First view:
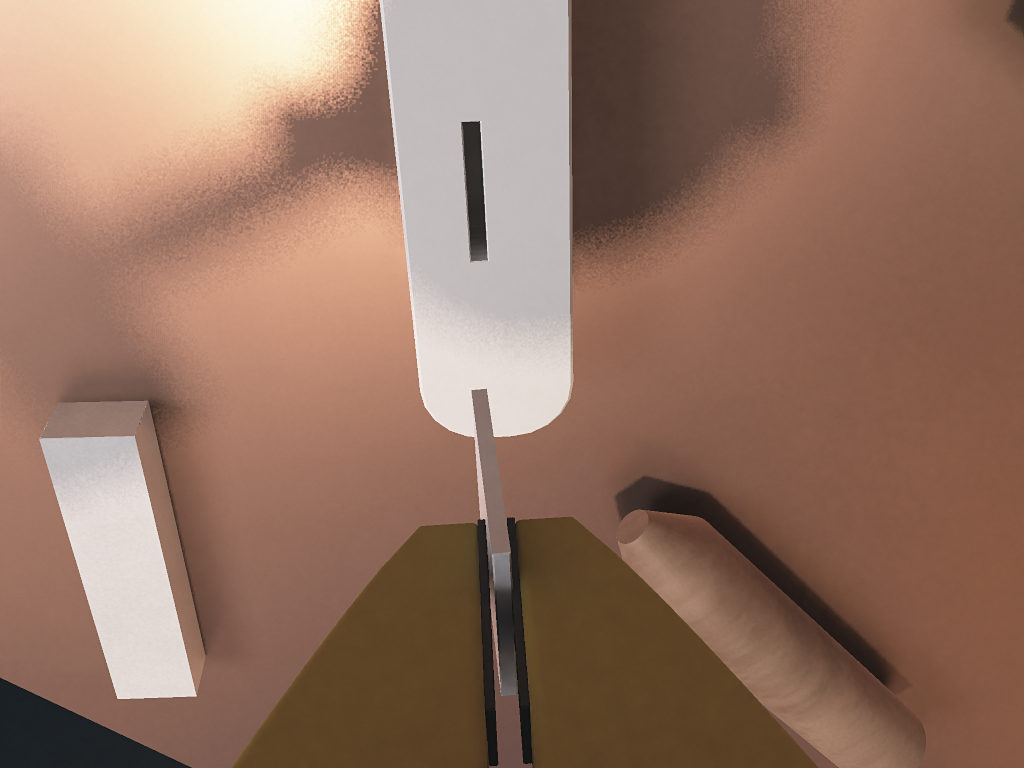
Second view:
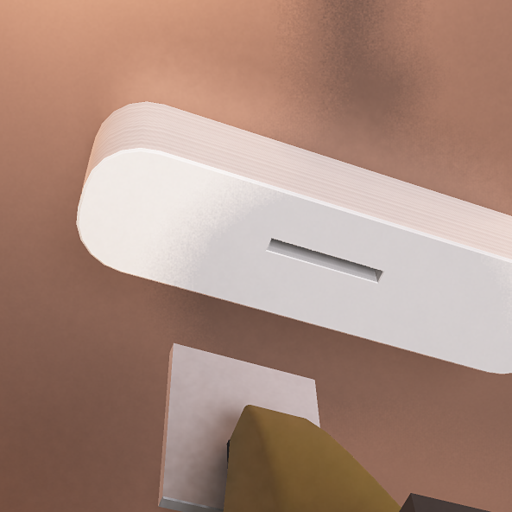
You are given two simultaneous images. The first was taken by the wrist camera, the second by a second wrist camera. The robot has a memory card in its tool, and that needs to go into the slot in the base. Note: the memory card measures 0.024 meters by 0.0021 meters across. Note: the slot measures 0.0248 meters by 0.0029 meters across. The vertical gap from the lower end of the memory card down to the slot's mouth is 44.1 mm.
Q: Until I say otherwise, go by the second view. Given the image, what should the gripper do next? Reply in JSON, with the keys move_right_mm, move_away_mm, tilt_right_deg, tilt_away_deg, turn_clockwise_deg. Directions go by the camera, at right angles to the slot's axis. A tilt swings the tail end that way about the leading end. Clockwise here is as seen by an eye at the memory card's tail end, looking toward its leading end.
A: {"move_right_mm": 17.1, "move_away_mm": 9.9, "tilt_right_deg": 1, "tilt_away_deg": -3, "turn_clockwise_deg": 0}
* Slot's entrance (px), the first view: (475, 194)
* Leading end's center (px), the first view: (483, 458)
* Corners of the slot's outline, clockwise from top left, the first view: (462, 122), (480, 121), (487, 260), (471, 261)
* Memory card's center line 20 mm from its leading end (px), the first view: (496, 557)
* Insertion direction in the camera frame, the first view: [-0.05, -0.57, 0.82]
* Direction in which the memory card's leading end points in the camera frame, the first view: [-0.10, -0.57, 0.82]
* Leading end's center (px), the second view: (243, 365)
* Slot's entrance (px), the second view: (325, 261)
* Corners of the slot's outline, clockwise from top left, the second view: (271, 238), (383, 271), (377, 282), (266, 250)
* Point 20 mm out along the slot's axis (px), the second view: (336, 316)
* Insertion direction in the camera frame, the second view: [-0.05, -0.57, 0.82]
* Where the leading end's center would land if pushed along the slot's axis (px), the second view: (236, 230)
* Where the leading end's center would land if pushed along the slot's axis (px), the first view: (475, 299)
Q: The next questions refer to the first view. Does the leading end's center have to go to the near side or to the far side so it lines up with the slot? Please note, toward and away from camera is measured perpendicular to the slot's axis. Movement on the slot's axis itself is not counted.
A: Near side
